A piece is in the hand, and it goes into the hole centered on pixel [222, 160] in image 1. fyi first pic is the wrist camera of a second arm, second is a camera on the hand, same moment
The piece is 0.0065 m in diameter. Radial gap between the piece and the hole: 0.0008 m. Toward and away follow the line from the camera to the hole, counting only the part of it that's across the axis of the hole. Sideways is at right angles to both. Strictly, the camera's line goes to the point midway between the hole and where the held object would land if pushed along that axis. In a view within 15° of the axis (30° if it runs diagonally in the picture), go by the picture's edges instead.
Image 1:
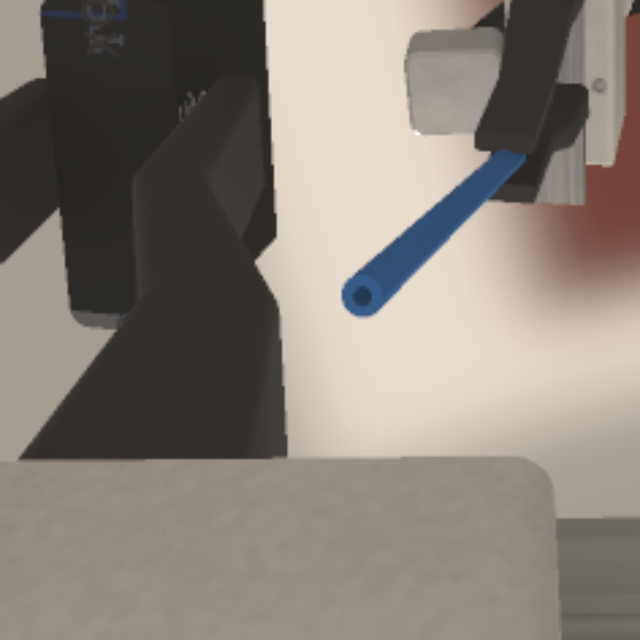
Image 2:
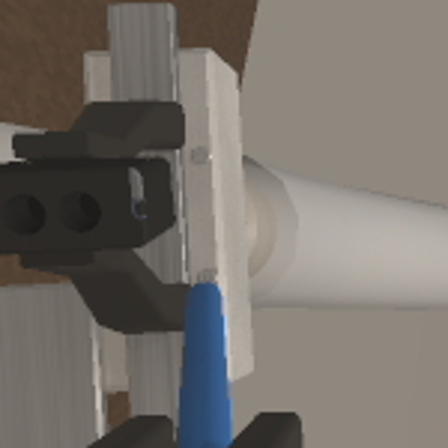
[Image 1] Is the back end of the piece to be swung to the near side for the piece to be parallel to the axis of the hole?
Yes
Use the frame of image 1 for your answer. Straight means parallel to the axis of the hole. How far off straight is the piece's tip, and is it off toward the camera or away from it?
8°, toward the camera
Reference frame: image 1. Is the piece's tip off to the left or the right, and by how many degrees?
The left, 7°
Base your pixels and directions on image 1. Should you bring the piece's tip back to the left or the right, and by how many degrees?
The right, 7°
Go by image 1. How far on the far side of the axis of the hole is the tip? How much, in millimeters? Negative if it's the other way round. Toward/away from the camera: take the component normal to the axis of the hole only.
+6
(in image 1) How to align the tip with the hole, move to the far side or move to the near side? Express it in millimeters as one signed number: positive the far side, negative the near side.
-6
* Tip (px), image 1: (362, 296)
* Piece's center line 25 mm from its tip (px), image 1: (411, 250)
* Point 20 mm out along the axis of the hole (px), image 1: (281, 112)
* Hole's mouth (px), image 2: (79, 212)
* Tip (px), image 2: (204, 298)
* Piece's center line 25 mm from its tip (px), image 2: (204, 325)
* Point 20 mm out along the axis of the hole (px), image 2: (44, 227)
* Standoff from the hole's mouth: 7 mm
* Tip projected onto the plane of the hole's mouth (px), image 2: (211, 290)
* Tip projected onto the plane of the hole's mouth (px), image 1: (344, 322)
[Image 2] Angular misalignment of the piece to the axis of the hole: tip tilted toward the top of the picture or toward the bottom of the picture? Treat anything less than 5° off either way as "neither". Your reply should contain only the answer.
neither
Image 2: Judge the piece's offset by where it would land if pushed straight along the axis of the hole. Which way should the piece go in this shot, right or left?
It should go left.
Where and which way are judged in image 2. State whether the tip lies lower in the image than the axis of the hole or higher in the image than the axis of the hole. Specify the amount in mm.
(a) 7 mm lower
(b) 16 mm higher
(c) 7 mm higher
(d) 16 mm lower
d
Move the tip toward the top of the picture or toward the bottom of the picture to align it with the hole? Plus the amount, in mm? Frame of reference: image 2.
16 mm up
